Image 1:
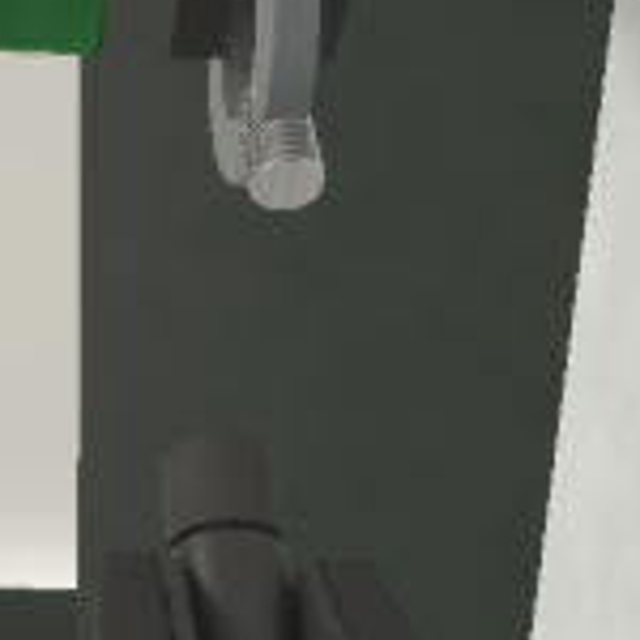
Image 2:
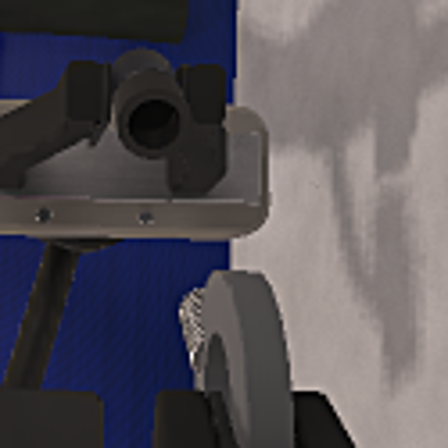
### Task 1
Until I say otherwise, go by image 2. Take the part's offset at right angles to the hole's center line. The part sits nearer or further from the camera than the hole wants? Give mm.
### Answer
Further, 25.8 mm.

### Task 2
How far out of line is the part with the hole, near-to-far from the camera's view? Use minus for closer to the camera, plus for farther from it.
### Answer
+25.8 mm

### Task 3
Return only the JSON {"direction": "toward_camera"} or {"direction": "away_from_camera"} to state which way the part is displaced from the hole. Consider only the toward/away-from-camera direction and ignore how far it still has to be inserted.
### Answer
{"direction": "away_from_camera"}
